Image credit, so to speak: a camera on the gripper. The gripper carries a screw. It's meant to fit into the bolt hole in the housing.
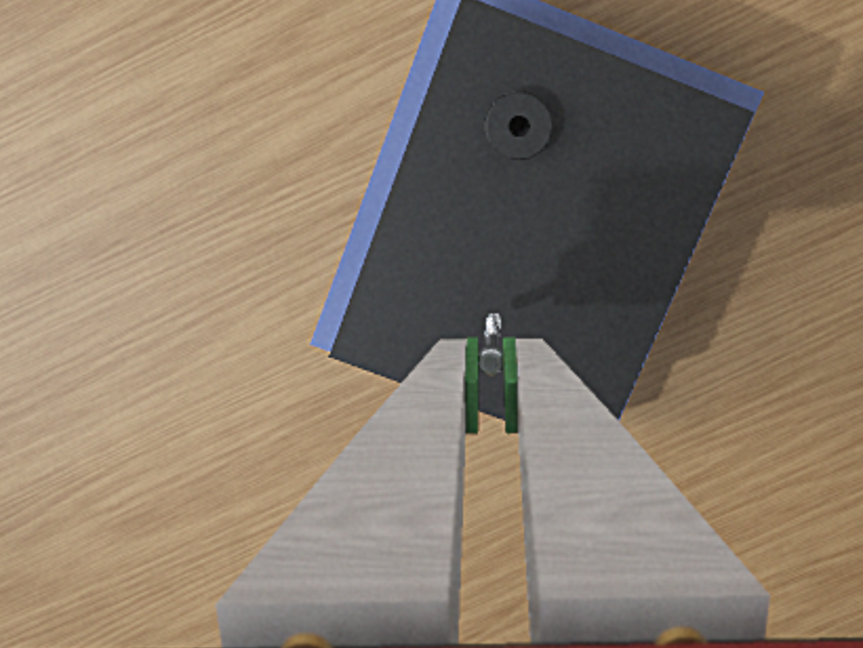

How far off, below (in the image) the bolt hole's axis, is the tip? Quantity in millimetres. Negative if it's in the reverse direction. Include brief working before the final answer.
Tip at [494, 320], bolt hole at [519, 126]
Gap along the axis ≈ 2.5 mm
Pushed straight in, it lands at [494, 316]
Its miss has a component of 190.2 px toward the bottom of the picture
Scale that way ≈ 4.81 px/mm
Offset = 190.2 / 4.81 = 39.5 mm
=> 39.5
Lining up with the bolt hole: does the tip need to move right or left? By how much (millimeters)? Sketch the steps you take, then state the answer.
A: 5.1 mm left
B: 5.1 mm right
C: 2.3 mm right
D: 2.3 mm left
Tip at [494, 320], bolt hole at [519, 126]
Gap along the axis ≈ 2.5 mm
Pushed straight in, it lands at [494, 316]
Its miss has a component of 24.9 px left
Scale that way ≈ 4.89 px/mm
Offset = 24.9 / 4.89 = 5.1 mm
=> B
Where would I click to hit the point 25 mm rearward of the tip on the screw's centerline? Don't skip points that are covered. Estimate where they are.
[491, 358]
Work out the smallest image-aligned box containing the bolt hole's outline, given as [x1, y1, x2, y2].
[508, 115, 530, 137]
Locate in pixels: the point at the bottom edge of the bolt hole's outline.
[519, 137]
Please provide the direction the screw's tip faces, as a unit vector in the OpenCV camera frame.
[0.02, -0.17, 0.98]
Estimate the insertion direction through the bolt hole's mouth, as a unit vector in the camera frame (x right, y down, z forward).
[-0.01, -0.19, 0.98]
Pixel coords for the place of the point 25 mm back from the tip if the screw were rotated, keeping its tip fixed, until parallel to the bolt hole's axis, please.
[495, 360]
